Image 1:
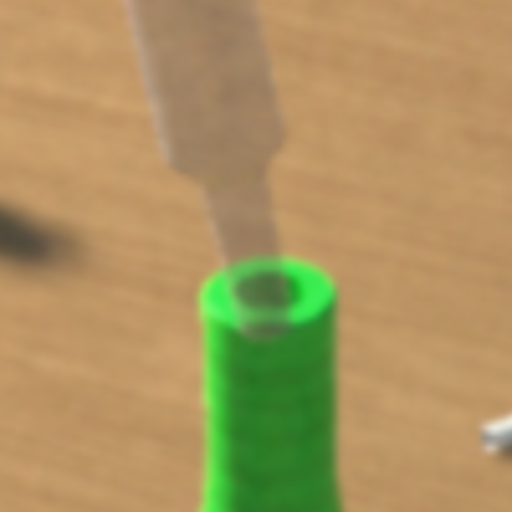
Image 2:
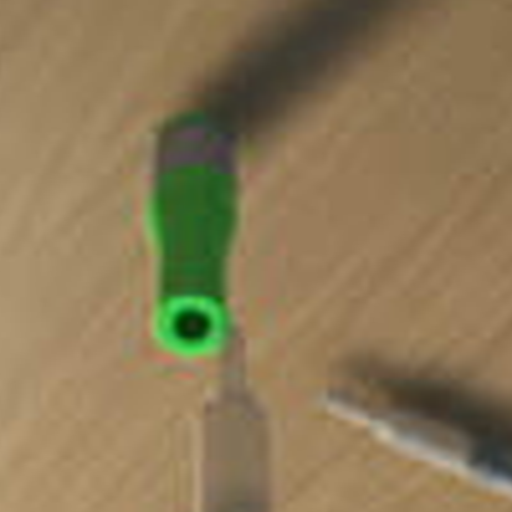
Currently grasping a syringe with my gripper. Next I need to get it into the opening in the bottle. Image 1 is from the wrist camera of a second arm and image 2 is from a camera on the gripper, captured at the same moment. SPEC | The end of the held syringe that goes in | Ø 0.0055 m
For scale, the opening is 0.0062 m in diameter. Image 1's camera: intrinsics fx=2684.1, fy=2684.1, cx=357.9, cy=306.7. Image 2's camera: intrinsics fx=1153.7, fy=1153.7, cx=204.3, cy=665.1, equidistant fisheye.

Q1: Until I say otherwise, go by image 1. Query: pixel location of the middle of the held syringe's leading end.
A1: (267, 324)
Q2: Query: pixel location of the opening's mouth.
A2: (270, 291)
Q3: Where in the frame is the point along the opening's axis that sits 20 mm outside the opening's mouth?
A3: (266, 80)
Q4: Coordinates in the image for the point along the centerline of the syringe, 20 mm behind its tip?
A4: (218, 118)
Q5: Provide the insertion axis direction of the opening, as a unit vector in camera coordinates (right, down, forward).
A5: [0.00, 0.84, 0.54]
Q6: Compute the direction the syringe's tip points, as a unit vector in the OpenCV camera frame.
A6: [0.17, 0.81, 0.56]
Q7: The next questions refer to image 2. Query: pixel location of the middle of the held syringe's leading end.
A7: (230, 334)
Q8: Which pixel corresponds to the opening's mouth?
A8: (191, 325)
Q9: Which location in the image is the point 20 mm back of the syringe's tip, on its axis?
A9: (233, 433)
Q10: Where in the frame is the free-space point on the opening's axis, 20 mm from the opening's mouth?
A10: (191, 404)
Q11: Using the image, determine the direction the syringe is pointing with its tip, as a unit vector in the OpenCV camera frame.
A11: [0.00, -0.86, 0.51]
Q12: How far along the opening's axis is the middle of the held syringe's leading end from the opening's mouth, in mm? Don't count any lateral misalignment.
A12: 0 mm
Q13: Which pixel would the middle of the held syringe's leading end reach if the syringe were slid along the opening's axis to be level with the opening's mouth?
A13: (230, 333)
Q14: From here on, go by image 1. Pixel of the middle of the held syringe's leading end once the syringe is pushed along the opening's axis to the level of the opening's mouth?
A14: (267, 329)
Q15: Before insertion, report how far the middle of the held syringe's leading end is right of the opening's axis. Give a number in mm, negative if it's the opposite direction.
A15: 0
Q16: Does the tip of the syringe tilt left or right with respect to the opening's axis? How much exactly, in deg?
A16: 10° right
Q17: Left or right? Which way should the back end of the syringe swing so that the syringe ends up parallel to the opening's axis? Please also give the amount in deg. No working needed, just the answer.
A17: 10° right
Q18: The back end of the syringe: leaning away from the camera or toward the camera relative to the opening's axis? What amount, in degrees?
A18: 2° toward
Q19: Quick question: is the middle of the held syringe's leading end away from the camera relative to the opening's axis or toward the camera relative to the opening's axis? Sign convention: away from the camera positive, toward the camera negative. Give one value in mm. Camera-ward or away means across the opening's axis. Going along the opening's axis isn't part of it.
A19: -6
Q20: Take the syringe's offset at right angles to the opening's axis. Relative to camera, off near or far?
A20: Near
